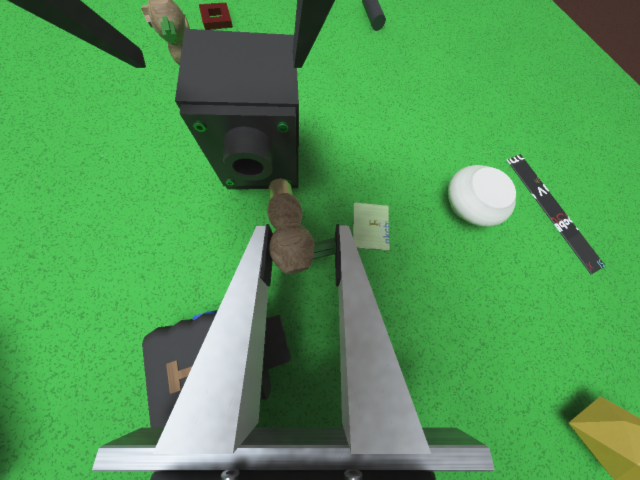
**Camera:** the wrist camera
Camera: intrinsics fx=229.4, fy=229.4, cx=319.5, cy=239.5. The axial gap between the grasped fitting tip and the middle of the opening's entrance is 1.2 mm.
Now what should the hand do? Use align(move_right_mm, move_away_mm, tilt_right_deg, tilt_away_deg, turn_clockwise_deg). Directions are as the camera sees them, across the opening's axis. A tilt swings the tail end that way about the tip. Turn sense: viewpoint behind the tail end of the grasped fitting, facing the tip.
align(-13.9, -9.9, -10, 1, 0)
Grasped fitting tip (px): (278,183)
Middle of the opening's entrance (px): (248,168)
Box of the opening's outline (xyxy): [233, 159, 263, 175]
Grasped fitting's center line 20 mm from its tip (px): (286,219)
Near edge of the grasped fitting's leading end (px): (279,178)
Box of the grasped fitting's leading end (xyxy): [270, 178, 287, 188]
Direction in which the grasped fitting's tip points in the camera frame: [-0.23, -0.94, 0.26]
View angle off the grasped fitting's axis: 59°
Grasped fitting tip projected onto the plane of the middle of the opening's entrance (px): (278,181)
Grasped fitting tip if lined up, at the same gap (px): (248,170)
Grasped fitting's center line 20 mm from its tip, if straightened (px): (279,220)
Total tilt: 10°
